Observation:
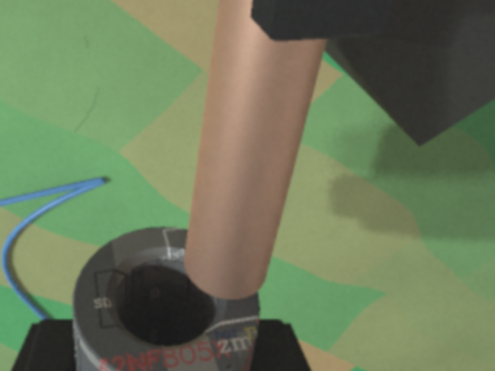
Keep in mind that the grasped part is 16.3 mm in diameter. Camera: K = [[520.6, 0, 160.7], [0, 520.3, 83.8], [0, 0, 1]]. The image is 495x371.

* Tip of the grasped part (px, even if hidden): (224, 266)
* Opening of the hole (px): (166, 293)
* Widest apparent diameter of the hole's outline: 103 px
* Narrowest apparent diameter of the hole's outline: 86 px
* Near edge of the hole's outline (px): (159, 339)
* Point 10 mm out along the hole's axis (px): (168, 255)
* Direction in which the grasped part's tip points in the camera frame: [-0.07, 0.86, 0.50]
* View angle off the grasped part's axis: 42°

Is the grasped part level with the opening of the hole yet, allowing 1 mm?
Yes
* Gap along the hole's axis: 0.7 mm
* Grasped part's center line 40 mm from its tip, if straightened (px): (248, 91)

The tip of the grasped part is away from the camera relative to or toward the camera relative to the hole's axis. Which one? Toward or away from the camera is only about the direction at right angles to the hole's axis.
Away

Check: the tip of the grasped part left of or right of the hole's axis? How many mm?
Right, 10.6 mm

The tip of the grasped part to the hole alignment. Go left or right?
Left

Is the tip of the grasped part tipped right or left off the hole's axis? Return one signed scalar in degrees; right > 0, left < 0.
-2

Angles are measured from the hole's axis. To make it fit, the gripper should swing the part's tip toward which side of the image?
Right

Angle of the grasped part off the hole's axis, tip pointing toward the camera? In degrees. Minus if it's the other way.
0

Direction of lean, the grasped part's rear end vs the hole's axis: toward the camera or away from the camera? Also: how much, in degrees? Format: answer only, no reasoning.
0°
